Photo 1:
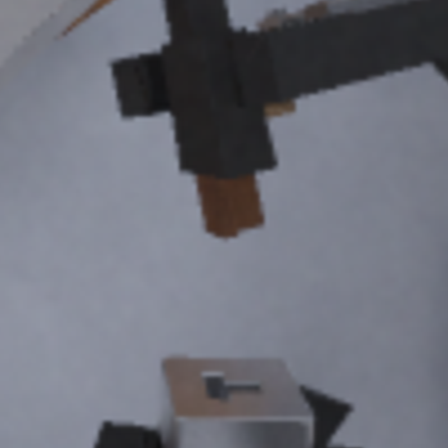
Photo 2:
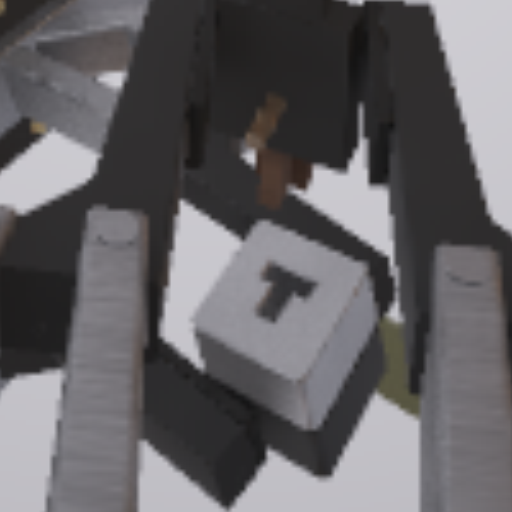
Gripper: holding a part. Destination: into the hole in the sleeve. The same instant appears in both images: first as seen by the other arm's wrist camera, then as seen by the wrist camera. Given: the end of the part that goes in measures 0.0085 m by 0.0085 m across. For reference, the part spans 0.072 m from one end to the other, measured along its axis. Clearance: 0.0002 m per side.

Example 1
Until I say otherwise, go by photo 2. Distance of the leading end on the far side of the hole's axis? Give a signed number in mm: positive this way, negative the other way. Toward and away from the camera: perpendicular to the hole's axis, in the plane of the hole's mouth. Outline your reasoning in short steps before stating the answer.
Photo 2: leading end at (277, 189), hole at (279, 293)
Photo 1: leading end at (238, 230), hole at (233, 385)
Let g be the gap along the axis, d the offset away from photo 2's camera, and s the offset to the right in photo 2
s ≈ 3.7 mm
In photo 2 it looks 13.3 mm out along the axis: 0.63 g + 0.78 d - 0.01 s = 13.3
In photo 1 it looks 24.9 mm out along the axis: 0.9 g - 0.36 d + 0.25 s = 24.9
Solving: g = 25.3 mm, d = -3.3 mm
Answer: -3.3
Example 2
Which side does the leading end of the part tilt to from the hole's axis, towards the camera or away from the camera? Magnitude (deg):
4 deg towards
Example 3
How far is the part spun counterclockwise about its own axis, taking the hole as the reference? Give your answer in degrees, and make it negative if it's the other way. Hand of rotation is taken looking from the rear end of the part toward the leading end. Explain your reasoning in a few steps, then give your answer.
Across its leading end, its midline runs from (252, 180) to (302, 198)
Matched to the hole, that would run from (255, 177) to (300, 201)
So it's rolled about 13° counterclockwise
Answer: 13
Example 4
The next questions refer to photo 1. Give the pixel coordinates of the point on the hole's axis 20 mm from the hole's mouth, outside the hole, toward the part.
(242, 271)
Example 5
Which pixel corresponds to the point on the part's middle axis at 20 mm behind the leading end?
(215, 112)
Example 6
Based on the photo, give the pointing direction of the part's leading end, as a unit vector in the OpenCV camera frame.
[0.20, 0.98, 0.09]
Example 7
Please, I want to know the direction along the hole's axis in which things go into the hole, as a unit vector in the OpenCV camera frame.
[-0.05, 0.98, 0.21]
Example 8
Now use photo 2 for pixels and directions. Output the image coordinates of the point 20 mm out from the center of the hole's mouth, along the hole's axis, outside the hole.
(256, 204)
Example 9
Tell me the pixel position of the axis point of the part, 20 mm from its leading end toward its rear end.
(286, 76)
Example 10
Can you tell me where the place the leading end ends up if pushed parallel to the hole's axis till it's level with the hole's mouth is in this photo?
(305, 305)
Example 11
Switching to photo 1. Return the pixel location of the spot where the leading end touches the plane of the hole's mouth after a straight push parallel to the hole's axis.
(228, 372)
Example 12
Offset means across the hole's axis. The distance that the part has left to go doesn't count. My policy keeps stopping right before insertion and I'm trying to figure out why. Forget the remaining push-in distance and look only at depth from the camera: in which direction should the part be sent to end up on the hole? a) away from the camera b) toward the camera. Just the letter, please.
b
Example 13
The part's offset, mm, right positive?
-1.1 mm
